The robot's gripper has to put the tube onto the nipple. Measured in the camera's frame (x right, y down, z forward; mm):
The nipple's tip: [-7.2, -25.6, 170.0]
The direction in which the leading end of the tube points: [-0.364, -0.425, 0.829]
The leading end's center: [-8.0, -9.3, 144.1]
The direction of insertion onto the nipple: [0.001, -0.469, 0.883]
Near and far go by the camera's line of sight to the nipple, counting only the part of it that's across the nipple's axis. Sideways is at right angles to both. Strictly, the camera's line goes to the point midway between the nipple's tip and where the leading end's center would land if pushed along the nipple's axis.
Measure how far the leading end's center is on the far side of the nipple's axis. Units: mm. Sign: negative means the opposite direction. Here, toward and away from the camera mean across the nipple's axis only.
2.3

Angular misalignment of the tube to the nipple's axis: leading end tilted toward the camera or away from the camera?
Away

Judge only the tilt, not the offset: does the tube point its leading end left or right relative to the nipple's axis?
Left

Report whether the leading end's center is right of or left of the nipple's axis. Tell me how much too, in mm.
0.5 mm left
